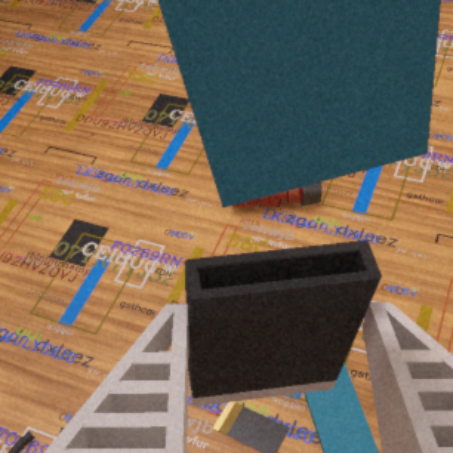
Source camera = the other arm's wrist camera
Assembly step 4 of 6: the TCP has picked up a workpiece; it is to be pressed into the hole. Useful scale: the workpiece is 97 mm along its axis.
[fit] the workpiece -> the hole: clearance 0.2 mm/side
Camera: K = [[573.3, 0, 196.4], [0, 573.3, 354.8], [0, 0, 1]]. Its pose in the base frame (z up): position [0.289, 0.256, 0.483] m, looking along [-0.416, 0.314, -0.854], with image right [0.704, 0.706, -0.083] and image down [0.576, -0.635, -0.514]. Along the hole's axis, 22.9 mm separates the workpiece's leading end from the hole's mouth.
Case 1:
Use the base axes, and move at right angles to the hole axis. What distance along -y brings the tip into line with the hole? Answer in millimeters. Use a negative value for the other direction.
2
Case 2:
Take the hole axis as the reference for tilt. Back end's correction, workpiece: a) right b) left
a
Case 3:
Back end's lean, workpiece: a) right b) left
b
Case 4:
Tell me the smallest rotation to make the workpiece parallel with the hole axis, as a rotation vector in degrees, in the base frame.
[-10, 11, 0]
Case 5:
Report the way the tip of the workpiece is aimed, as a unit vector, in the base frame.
[0.13, 0.12, -0.98]
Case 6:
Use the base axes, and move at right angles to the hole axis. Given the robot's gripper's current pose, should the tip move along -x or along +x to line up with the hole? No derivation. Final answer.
-x
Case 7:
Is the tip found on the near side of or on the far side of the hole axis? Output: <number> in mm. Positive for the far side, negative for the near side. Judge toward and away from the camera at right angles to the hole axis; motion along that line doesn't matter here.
1
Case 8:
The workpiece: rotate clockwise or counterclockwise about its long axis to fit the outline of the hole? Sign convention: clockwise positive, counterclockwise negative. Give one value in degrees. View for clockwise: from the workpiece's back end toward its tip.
-3
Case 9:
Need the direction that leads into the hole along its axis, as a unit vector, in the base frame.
[-0.06, -0.06, -1.00]
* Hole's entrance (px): [282, 268]
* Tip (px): [319, 172]
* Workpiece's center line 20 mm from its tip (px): [305, 51]
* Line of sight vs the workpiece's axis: 48°
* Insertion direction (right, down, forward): [0.00, 0.52, 0.86]
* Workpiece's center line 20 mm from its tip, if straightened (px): [347, 46]
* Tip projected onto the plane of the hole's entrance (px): [297, 267]
